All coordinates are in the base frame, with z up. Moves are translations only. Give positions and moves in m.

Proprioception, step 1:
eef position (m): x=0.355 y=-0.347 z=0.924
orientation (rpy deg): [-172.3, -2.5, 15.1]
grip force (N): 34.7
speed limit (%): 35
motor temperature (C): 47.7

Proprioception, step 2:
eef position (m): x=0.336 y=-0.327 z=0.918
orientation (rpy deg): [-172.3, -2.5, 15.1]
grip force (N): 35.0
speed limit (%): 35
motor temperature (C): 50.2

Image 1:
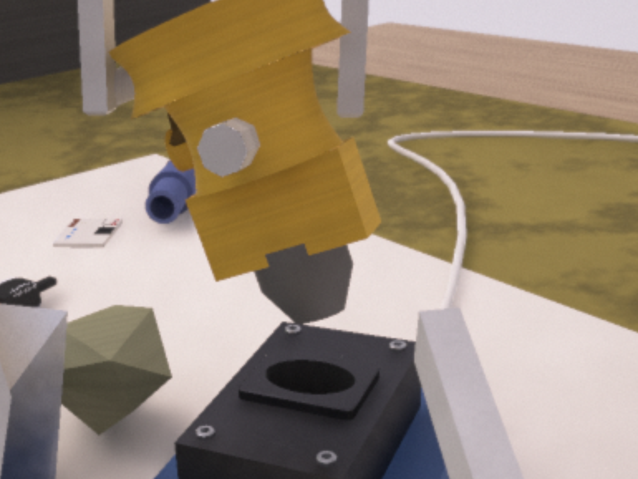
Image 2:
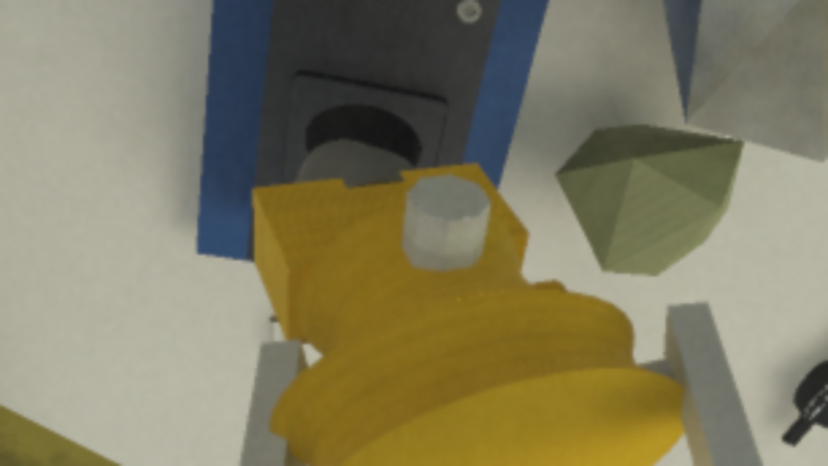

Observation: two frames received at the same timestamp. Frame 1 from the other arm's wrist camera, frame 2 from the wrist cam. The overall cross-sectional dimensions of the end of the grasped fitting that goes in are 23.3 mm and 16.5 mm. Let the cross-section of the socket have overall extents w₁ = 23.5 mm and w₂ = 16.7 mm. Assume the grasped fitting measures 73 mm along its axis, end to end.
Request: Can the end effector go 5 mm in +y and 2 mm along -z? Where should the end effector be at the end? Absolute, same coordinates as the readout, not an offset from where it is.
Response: x=0.336 y=-0.322 z=0.916

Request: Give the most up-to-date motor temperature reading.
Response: 50.2 C

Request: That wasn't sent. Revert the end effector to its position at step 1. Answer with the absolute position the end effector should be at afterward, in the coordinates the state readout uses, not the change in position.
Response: x=0.355 y=-0.347 z=0.924
